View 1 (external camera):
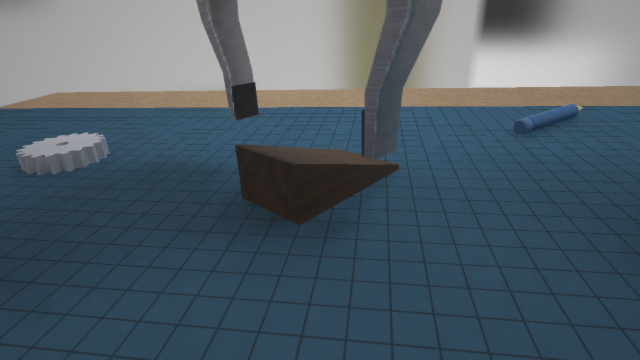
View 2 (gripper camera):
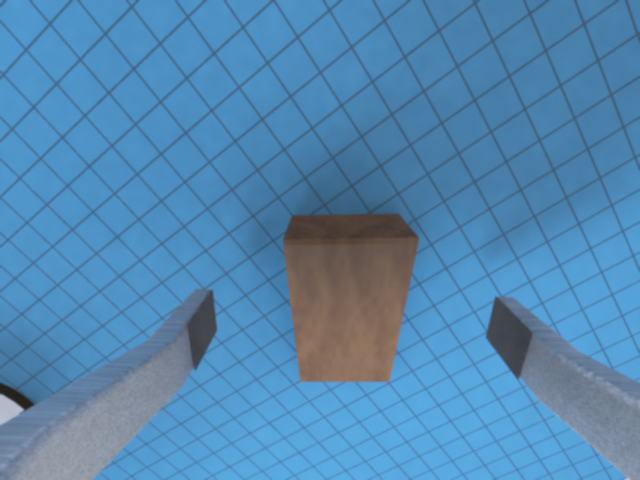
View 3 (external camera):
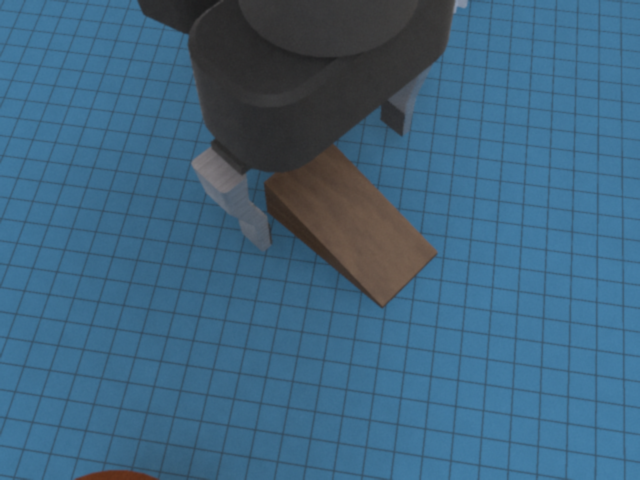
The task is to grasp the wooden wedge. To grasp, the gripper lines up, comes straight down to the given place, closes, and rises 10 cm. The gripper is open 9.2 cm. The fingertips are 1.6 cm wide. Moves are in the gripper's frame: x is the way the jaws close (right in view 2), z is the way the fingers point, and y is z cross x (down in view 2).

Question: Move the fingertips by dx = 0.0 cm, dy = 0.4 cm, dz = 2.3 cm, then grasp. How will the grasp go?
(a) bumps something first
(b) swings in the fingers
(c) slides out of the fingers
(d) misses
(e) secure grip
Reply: e

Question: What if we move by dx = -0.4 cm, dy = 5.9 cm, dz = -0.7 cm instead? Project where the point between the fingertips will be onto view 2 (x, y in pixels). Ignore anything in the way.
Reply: (333, 459)

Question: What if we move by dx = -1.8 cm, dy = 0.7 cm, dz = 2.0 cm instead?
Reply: (302, 300)

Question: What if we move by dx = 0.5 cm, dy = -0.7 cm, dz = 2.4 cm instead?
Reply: (360, 266)

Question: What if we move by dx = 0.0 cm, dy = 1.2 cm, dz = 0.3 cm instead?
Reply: (349, 339)

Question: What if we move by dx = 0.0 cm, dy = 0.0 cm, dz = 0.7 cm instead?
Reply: (350, 303)

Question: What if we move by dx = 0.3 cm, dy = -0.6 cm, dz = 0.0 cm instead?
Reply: (363, 299)
